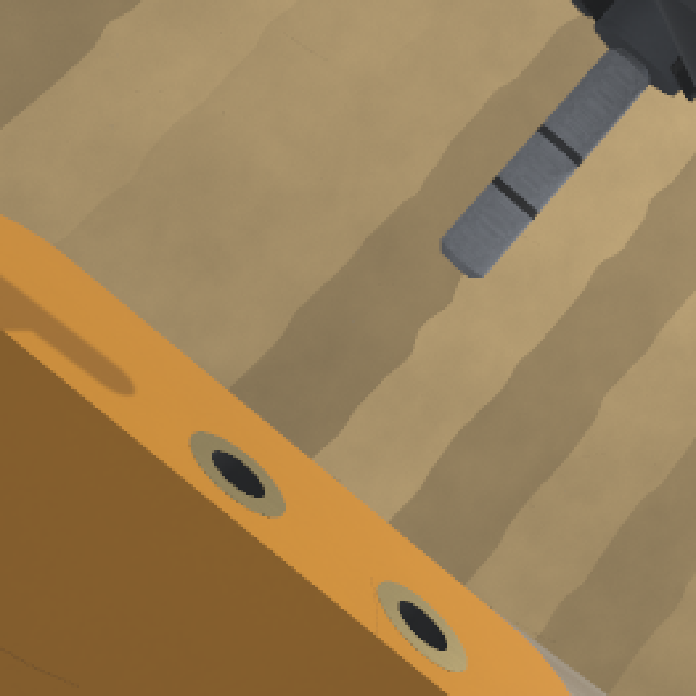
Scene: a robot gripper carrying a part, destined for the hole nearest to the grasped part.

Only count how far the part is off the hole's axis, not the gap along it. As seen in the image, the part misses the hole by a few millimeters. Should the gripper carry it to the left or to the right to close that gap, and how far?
To the left, 2.7 mm

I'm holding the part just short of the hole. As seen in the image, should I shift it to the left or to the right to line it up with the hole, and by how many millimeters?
To the left, 2.7 mm
